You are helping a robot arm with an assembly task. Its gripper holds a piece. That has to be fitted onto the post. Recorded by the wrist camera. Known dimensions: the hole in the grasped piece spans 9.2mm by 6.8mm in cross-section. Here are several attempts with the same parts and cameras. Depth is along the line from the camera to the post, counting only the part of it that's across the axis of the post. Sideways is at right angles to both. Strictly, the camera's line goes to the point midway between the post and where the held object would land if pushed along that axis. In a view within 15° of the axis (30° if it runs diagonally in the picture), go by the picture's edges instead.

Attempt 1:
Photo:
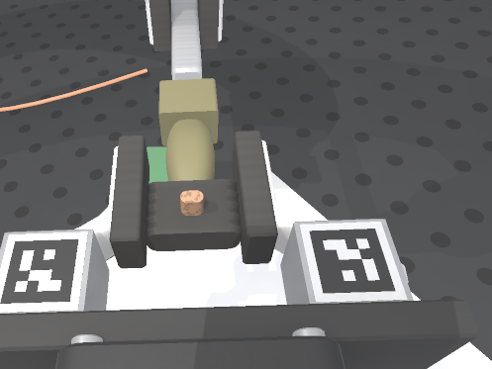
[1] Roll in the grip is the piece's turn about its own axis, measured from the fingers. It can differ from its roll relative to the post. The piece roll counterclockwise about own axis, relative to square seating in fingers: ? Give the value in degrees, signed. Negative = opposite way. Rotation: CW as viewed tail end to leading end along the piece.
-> 0

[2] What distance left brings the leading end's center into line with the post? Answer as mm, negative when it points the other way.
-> 0.0

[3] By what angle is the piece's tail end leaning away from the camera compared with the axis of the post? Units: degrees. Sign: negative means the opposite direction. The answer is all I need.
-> 0

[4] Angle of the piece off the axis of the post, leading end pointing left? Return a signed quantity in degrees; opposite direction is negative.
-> 0

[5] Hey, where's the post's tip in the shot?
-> (187, 78)

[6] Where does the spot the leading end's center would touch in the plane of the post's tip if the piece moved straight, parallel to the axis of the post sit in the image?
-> (187, 78)

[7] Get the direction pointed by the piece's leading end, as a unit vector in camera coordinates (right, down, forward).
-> [-0.02, -0.80, 0.61]

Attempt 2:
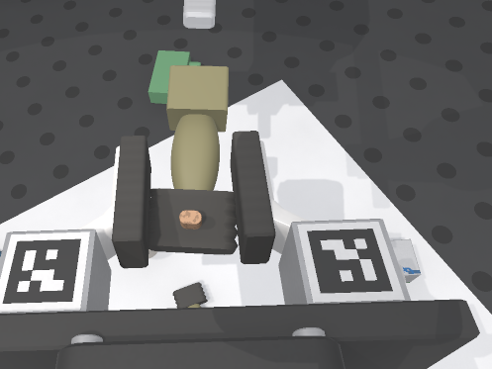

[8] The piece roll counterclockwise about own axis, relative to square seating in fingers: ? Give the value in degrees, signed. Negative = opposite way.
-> 1

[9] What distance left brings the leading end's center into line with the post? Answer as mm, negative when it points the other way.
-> 1.0

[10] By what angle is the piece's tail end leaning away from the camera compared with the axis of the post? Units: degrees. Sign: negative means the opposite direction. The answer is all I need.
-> 4

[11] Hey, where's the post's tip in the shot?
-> (198, 22)

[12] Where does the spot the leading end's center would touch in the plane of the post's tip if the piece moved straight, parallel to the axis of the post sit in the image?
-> (202, 30)

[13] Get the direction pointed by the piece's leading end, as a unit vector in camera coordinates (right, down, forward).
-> [0.06, -0.94, 0.33]

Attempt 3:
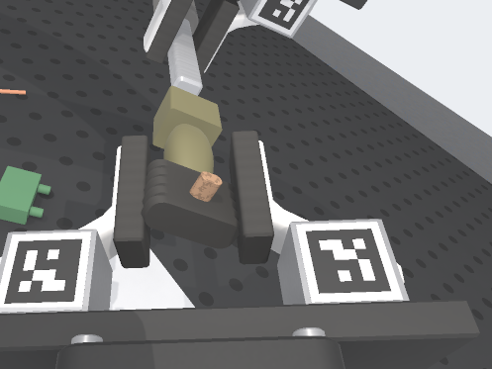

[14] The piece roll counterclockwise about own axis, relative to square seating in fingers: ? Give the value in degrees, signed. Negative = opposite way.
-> -28

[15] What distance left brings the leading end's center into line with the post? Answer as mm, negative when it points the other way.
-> -1.5

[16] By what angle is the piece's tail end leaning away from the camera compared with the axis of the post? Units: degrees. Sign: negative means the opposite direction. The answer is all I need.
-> -7

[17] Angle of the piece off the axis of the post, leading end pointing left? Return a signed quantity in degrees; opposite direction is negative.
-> -2

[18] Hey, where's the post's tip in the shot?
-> (187, 89)

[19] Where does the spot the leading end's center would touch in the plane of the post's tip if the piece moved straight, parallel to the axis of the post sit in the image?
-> (182, 90)

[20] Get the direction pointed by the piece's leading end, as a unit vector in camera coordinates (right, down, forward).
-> [-0.02, -0.63, 0.78]

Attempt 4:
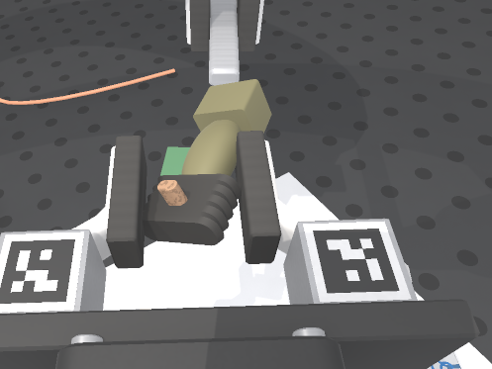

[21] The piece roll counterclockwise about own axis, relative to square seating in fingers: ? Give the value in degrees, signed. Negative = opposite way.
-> 25

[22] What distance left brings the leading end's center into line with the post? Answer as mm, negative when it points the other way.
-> 4.4

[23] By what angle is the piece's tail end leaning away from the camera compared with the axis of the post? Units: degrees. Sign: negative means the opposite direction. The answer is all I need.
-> -3

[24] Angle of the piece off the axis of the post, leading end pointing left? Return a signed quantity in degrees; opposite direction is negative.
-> -19

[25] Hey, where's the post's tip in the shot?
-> (223, 79)

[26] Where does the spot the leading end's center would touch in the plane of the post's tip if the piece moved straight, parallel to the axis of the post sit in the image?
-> (239, 80)

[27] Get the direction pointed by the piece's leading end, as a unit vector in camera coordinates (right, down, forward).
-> [0.39, -0.72, 0.57]

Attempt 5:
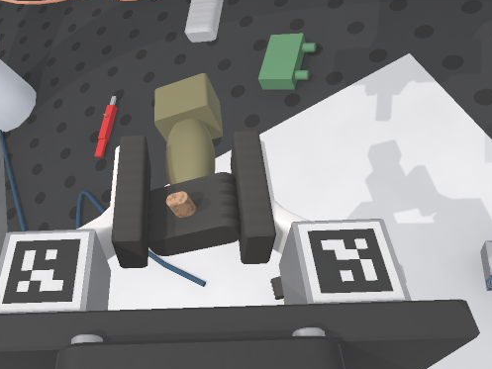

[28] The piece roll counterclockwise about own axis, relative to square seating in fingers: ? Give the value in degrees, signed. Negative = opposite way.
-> 20

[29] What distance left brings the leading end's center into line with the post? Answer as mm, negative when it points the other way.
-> 0.0

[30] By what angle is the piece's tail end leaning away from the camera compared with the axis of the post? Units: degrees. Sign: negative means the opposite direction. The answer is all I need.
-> -21

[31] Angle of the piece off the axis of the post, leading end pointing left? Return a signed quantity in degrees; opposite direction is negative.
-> 9

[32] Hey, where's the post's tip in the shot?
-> (199, 37)

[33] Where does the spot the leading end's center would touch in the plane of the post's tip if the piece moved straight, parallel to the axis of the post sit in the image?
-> (199, 37)

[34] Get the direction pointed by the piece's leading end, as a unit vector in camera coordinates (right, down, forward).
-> [-0.02, -0.80, 0.61]

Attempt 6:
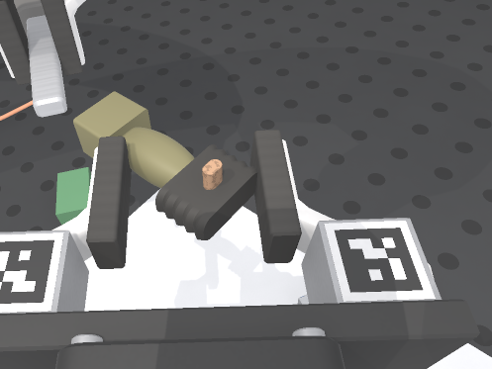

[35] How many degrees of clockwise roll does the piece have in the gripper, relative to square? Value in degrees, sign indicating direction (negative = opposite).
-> -3

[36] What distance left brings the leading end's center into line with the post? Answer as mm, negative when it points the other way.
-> 12.2

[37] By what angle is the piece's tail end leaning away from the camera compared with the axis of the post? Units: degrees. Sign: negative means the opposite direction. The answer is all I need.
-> -9

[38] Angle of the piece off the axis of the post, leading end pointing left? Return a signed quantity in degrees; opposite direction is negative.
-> 32

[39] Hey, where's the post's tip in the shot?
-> (50, 109)

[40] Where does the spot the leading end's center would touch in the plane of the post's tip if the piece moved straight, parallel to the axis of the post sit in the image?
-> (94, 101)

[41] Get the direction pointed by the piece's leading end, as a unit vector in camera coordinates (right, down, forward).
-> [-0.74, -0.47, 0.49]

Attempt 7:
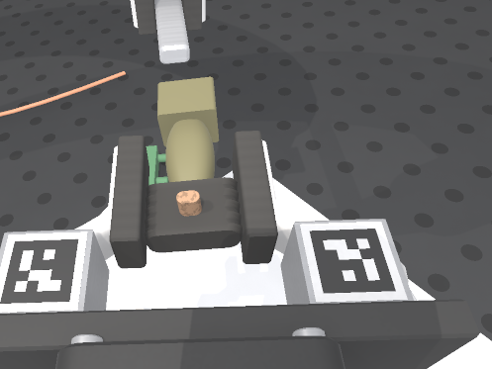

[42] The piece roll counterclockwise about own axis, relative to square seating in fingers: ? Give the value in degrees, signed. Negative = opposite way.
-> 5

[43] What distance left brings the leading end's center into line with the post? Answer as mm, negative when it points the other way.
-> 2.0

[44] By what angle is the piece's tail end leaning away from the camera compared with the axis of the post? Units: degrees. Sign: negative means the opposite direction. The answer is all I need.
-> 0

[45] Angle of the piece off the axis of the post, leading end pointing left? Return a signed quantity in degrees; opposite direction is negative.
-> -4

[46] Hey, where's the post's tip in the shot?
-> (174, 56)

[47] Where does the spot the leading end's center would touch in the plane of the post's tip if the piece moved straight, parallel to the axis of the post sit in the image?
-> (183, 67)

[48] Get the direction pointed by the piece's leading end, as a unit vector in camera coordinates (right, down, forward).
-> [-0.02, -0.80, 0.61]

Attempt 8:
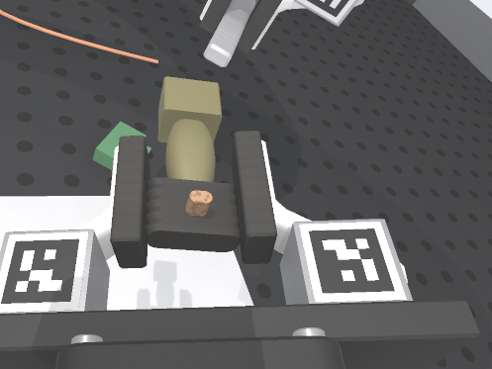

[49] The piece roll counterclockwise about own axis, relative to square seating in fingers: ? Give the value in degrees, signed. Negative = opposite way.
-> -12

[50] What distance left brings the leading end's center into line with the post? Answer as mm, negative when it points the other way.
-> -2.5

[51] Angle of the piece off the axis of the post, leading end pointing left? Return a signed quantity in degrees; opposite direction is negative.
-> 20

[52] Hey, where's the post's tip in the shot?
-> (216, 57)

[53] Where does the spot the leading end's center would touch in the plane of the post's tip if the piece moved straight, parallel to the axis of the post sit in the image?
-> (214, 44)

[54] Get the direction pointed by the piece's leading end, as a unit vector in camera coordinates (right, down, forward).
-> [-0.02, -0.80, 0.61]
